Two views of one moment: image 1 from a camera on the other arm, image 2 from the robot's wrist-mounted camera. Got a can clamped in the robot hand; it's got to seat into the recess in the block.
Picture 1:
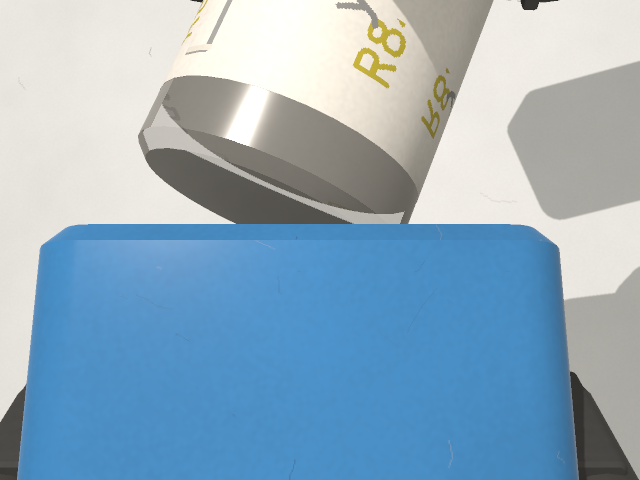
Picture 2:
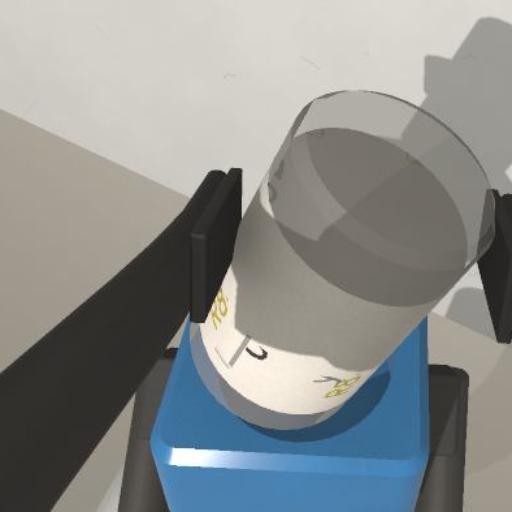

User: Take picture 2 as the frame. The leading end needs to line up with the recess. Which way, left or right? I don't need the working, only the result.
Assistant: Right

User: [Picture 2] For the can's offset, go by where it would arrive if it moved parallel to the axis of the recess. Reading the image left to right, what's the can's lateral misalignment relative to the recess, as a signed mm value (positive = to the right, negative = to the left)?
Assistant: -6.8 mm

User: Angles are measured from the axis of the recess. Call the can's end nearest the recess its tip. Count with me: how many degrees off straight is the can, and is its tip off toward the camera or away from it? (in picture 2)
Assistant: 4 degrees, away from the camera.

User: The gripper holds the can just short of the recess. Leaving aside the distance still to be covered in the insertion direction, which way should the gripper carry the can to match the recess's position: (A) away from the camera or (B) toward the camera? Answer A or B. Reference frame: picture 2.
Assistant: A

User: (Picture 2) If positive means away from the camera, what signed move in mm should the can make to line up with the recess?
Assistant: +1.2 mm
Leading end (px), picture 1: [263, 210]
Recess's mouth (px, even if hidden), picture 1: [308, 265]
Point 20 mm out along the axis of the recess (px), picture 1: [309, 136]
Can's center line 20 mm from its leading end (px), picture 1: [314, 91]
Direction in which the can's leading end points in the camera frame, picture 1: [-0.37, 0.91, -0.21]
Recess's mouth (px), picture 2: [307, 354]
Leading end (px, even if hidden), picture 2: [277, 342]
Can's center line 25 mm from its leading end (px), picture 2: [320, 282]
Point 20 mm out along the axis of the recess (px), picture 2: [308, 303]
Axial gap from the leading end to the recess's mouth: 7.7 mm
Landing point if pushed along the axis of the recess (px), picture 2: [278, 361]
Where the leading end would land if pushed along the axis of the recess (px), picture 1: [262, 262]
